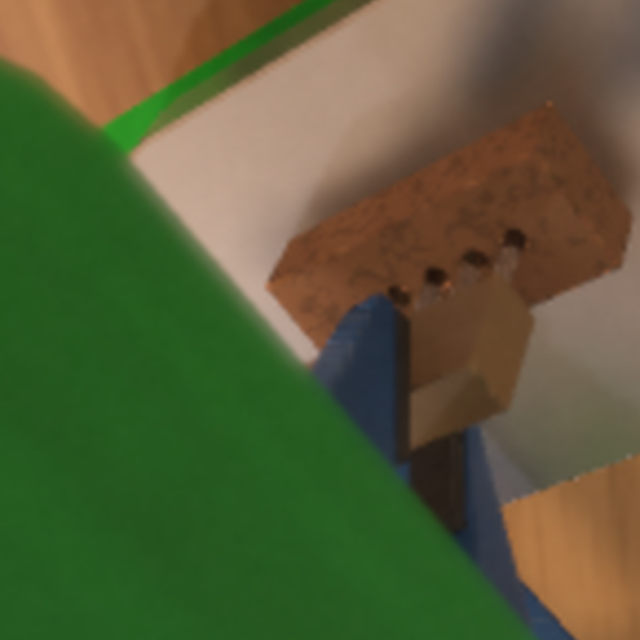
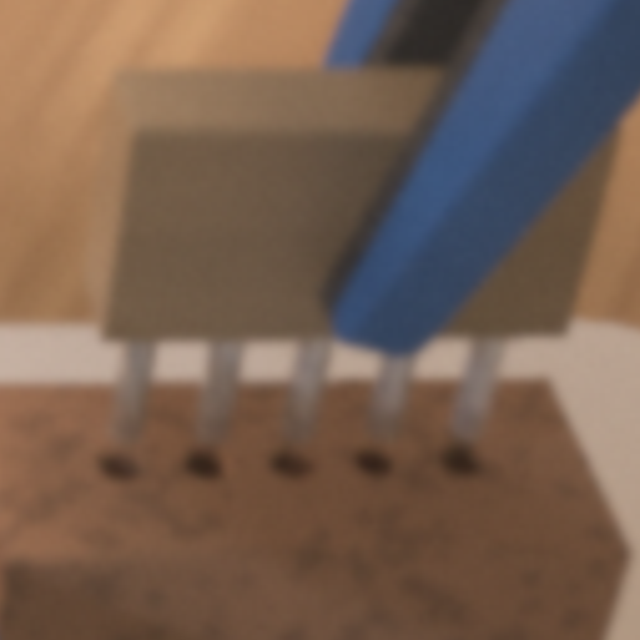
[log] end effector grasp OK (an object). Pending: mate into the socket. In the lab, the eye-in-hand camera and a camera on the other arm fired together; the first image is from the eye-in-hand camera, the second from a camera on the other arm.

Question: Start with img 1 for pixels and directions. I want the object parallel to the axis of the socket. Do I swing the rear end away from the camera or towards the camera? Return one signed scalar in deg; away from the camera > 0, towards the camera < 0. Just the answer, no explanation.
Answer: 0
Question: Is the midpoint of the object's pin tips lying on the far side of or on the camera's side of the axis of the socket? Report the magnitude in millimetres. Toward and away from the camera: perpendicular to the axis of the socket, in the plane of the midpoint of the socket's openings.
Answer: 0.0 mm
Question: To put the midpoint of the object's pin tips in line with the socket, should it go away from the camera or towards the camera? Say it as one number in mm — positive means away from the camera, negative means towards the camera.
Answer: 0.0
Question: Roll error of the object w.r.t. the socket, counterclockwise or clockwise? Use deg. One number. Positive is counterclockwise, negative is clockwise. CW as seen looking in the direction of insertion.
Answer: 0
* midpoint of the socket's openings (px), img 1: [435, 279]
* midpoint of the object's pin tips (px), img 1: [430, 291]
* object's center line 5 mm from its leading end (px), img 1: [419, 320]
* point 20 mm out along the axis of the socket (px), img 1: [389, 398]
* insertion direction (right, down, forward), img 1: [0.23, -0.56, 0.79]
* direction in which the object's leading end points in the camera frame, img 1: [0.23, -0.56, 0.79]
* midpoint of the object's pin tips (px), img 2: [297, 431]
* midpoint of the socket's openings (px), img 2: [291, 461]
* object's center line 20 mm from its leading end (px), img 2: [355, 147]
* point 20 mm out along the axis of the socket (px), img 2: [349, 181]
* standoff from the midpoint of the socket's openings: 2.3 mm
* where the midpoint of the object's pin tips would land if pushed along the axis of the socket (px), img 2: [290, 461]
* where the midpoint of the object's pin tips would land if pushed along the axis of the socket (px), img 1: [435, 279]
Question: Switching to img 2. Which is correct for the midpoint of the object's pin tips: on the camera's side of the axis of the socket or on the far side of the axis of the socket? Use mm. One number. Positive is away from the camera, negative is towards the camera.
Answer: 0.0
